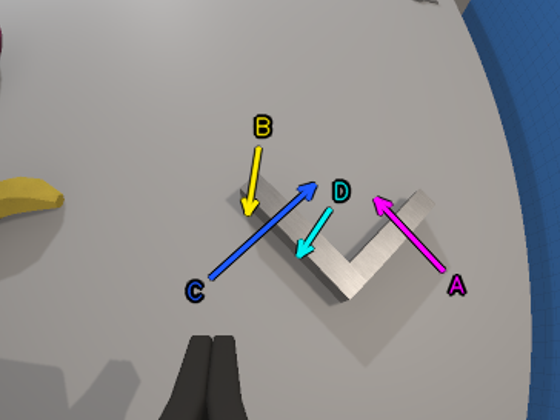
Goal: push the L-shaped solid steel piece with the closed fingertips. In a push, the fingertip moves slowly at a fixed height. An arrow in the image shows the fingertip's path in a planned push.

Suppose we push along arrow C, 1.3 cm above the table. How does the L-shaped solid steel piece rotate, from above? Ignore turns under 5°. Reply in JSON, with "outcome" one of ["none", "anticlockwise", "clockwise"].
{"outcome": "clockwise"}
